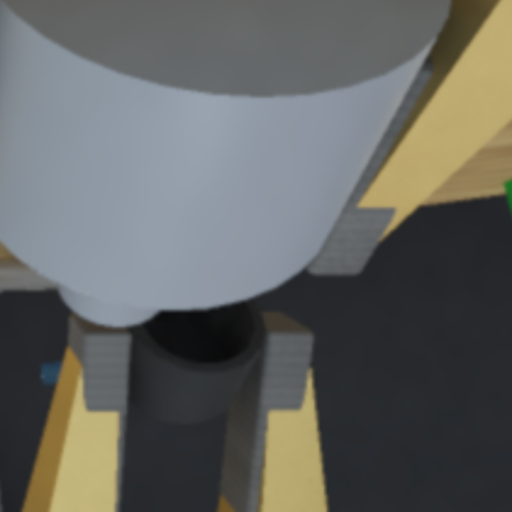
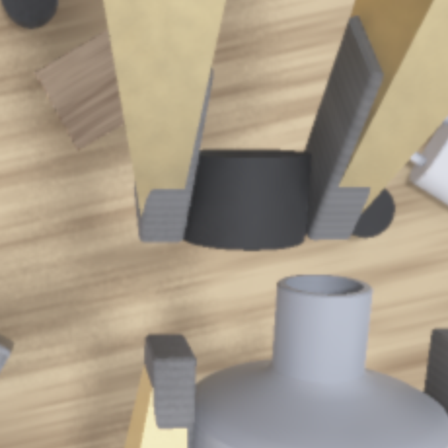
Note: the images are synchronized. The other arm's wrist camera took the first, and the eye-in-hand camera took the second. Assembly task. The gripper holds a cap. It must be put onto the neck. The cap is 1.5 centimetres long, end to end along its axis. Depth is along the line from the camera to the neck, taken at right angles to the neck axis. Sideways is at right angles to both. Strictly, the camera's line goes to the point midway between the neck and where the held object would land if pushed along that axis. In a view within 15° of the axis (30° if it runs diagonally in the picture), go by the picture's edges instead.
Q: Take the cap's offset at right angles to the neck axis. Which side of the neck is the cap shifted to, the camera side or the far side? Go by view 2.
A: The camera side, 4.6 mm.
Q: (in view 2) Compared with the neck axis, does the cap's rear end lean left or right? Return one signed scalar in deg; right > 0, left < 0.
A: 0
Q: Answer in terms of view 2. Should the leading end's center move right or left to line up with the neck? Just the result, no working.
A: Right
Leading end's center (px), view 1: (197, 317)
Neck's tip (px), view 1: (111, 284)
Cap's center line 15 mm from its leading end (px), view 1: (175, 369)
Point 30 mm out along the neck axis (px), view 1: (80, 390)
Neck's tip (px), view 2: (324, 284)
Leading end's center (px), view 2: (241, 238)
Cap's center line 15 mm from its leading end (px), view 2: (245, 154)
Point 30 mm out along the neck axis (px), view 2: (338, 117)
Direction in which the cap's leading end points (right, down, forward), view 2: [0.01, 0.96, 0.28]
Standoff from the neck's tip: 8.8 mm
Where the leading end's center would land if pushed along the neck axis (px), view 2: (239, 285)
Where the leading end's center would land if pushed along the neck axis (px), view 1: (211, 283)
